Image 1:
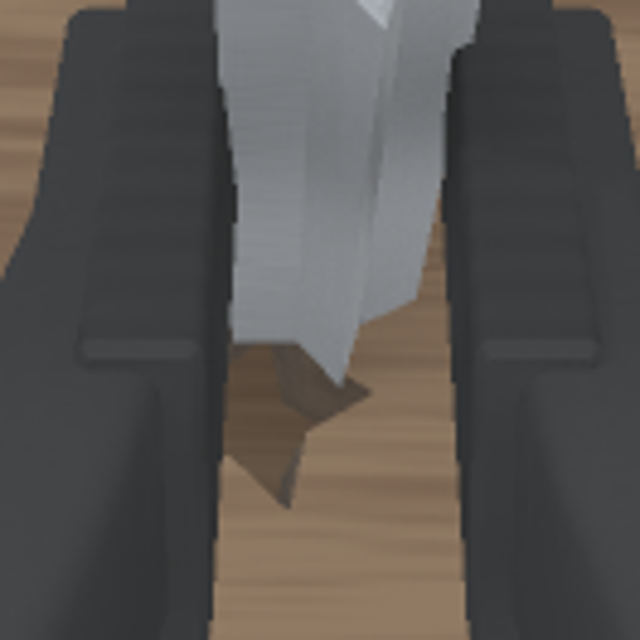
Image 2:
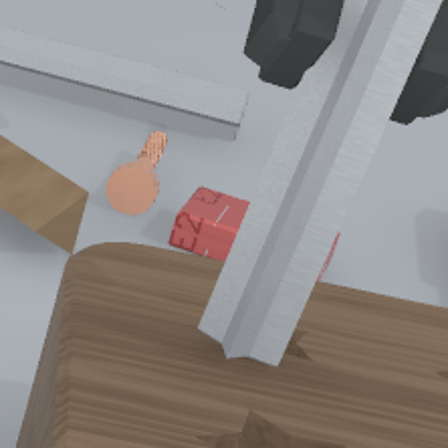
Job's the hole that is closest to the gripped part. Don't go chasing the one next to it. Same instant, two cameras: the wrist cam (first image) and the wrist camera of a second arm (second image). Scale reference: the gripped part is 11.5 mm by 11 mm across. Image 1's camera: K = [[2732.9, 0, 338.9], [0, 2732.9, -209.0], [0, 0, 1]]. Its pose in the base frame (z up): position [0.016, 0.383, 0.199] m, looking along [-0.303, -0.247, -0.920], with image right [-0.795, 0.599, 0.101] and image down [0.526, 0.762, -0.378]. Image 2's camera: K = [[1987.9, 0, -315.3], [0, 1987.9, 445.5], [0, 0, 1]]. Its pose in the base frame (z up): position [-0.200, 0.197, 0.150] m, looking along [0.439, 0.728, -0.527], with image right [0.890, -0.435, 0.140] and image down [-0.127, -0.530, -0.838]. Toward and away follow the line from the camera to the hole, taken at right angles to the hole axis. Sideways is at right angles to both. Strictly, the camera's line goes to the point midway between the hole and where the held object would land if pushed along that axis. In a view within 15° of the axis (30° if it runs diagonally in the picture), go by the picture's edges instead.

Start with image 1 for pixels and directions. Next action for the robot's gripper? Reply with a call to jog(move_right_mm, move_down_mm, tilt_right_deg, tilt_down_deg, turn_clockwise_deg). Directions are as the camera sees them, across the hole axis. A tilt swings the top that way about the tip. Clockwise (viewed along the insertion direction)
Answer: jog(-3.9, 5.9, 4, 1, -5)
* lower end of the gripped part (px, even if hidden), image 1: [317, 292]
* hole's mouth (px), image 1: [252, 390]
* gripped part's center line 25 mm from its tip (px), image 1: [325, 181]
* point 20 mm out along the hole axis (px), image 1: [278, 325]
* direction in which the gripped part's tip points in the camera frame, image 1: [-0.03, 0.40, 0.91]
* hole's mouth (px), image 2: [265, 336]
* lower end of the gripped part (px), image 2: [240, 345]
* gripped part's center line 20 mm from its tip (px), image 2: [298, 213]
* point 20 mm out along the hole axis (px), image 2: [311, 202]
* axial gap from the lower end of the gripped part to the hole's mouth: 0.8 mm
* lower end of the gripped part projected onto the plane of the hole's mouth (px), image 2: [239, 350]
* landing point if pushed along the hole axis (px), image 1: [316, 295]
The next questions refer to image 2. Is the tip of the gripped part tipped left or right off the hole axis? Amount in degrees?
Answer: left, 5°
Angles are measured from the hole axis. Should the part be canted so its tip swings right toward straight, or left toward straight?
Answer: Right
